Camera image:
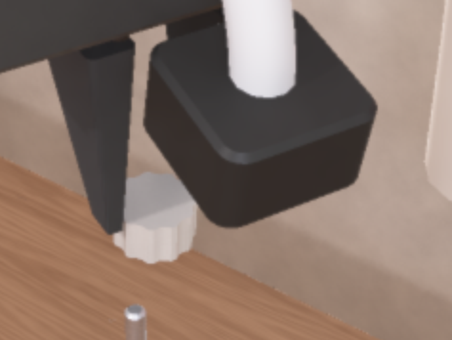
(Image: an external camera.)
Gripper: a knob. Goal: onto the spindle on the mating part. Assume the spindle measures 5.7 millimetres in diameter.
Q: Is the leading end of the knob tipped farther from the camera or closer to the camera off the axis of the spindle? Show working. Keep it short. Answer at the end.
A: If it were straight, the knob would be seen about 49° from end-on
It's seen about 46° from end-on
Its top leans 49 - 46 = 3° closer to the camera, so its leading end points farther from the camera
So: Farther

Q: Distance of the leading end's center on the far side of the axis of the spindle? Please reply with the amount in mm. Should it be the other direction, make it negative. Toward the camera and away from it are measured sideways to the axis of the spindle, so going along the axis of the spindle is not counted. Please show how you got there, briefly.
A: Leading end at [153, 233], spindle at [135, 309]
Gap along the axis ≈ 0.9 mm
Pushed straight on, it lands at [153, 236]
Its miss has a component of 72.8 px farther from the camera
Scale that way ≈ 2.45 px/mm
Offset = 72.8 / 2.45 = 29.7 mm
So: 29.7

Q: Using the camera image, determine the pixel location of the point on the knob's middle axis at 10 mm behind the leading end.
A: [154, 208]

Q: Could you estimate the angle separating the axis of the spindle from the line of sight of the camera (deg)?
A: 46

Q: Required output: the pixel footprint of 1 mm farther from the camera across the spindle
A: 2.6

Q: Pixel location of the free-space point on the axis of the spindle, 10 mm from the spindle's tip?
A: [134, 282]

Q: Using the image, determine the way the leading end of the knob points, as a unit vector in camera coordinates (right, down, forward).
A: [-0.03, 0.73, 0.68]
